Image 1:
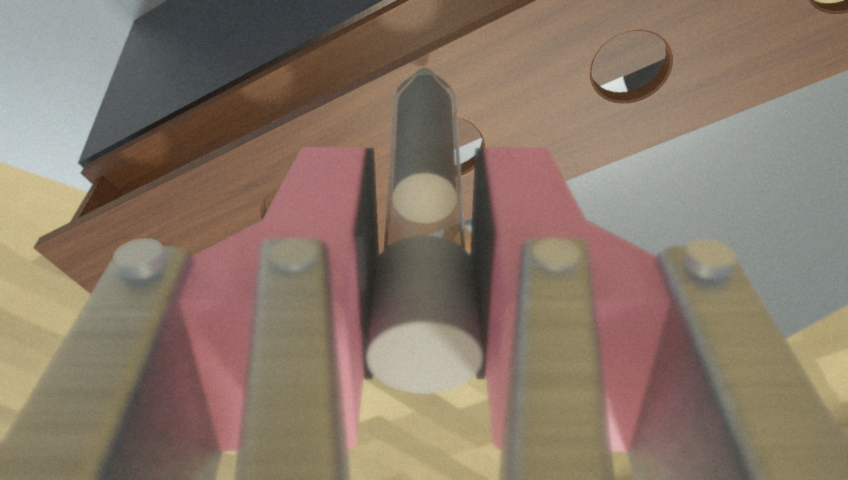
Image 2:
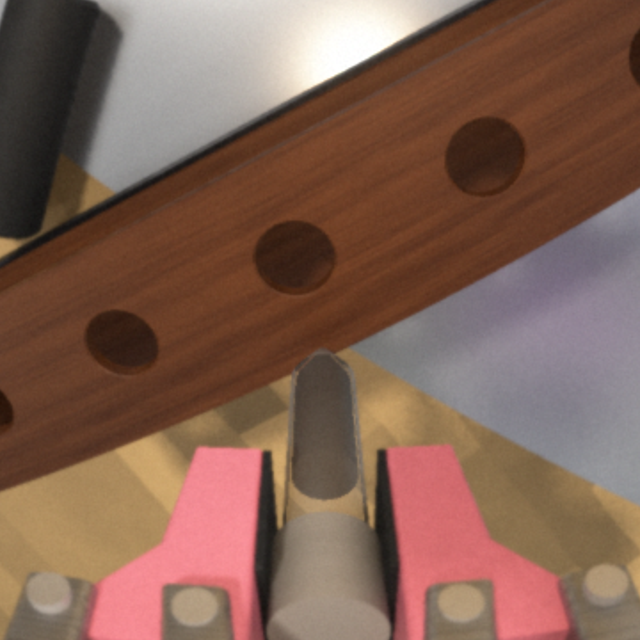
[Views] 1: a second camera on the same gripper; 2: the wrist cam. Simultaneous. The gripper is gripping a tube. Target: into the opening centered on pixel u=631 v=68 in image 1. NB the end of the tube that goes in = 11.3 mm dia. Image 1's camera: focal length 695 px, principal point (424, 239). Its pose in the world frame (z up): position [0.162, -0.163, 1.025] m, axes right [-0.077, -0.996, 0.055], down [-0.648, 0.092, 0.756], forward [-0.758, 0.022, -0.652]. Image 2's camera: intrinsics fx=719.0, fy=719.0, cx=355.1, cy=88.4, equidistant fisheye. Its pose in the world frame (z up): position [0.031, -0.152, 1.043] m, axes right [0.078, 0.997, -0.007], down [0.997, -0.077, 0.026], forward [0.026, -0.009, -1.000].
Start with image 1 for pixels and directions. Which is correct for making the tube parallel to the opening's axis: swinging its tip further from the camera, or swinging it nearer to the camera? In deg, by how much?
Further, 1 deg
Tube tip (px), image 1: (424, 74)
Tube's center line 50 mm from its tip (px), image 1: (424, 259)
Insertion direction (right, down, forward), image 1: [0.01, -0.67, 0.74]
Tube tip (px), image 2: (322, 354)
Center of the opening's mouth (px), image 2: (121, 344)
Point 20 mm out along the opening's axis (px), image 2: (94, 399)
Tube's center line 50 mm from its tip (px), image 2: (326, 536)
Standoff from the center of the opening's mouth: 2.4 mm
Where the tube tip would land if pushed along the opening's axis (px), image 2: (322, 347)
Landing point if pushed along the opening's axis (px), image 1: (424, 67)
